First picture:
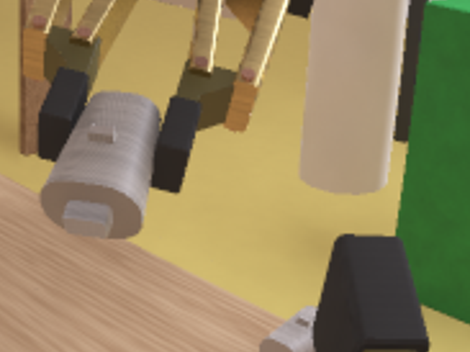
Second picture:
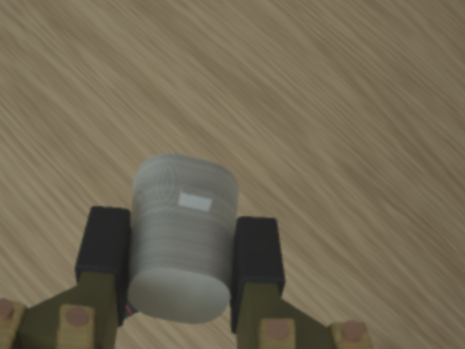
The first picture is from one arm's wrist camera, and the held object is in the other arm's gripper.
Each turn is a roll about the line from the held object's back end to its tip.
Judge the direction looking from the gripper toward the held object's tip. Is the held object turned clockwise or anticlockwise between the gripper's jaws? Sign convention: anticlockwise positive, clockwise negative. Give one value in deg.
-12

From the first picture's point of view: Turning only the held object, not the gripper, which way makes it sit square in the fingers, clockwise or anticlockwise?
clockwise

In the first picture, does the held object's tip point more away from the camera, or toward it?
toward
